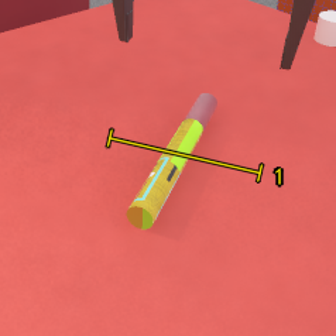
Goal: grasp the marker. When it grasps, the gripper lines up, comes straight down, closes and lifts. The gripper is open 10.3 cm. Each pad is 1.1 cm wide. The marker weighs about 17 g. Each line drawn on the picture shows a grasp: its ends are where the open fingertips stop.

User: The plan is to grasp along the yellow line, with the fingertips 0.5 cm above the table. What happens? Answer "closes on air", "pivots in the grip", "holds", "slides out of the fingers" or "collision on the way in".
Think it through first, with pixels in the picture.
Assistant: Open fingertips: (109, 138) and (259, 173)
Way in: clear.
The fingers overlap it by 1.1 cm from their tips.
Width at the pads: 1.5 cm
Once gripped, the pads press on it head-on.
Weight: about 17 g
Center of mass: (178, 150), 0.1 cm horizontally from the middle of where it's gripped
The pads can hold that.
Answer: holds
